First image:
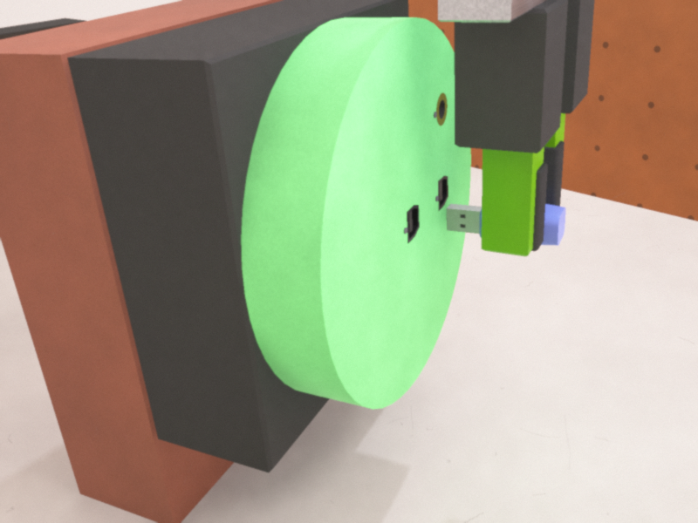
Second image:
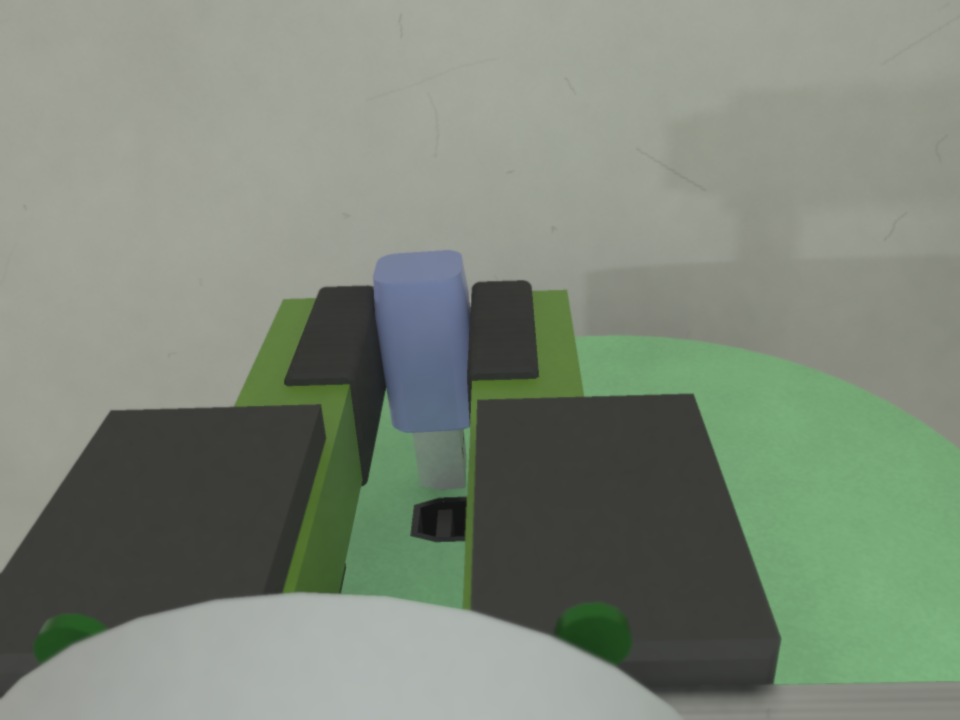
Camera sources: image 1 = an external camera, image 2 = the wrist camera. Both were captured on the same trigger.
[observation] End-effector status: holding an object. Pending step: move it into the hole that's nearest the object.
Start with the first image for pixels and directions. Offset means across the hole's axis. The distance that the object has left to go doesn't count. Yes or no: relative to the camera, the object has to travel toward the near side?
Yes
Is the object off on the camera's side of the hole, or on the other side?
the other side
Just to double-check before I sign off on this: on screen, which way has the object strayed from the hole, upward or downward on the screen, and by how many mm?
Downward, 8 mm
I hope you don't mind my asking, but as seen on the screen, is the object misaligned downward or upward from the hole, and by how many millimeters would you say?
Downward, 8 mm
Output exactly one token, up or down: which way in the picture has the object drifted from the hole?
down
